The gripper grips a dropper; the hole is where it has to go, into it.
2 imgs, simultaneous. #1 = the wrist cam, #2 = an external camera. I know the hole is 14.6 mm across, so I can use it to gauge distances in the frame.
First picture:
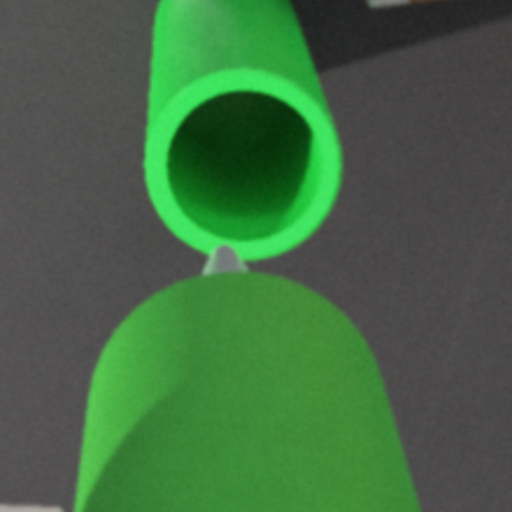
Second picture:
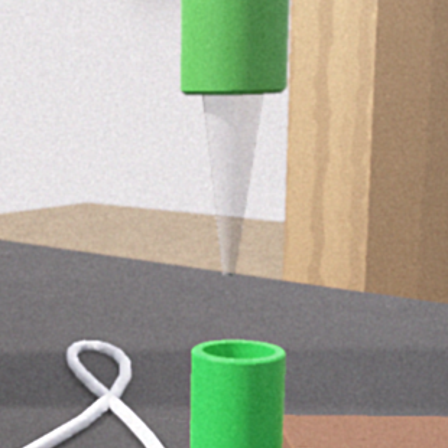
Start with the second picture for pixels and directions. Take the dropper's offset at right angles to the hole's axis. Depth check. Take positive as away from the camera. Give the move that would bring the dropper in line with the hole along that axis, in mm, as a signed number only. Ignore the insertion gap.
+3.9
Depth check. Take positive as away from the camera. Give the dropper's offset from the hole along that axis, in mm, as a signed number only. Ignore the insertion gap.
-3.9
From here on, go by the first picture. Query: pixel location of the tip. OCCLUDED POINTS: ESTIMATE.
[224, 257]
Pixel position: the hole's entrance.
[244, 166]
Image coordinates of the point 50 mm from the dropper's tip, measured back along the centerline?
[243, 499]
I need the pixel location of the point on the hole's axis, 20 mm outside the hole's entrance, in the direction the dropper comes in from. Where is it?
[252, 224]
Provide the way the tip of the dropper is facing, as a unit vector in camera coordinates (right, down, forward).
[0.03, -0.15, 0.99]
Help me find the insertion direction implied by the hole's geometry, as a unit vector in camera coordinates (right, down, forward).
[0.03, -0.15, 0.99]
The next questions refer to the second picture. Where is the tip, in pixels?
[229, 274]
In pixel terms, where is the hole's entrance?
[238, 350]
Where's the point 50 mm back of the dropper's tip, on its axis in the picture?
[234, 15]
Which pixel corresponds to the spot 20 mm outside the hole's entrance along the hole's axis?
[240, 253]
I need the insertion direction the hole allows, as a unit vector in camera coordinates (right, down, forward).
[0.03, 0.98, 0.20]
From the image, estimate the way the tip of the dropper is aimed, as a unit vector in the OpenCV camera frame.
[0.03, 0.98, 0.20]
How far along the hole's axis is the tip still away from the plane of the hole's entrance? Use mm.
16.4 mm
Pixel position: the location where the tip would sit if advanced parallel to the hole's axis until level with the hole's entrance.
[227, 354]
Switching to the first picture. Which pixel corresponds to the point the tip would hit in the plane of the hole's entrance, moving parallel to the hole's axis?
[220, 206]
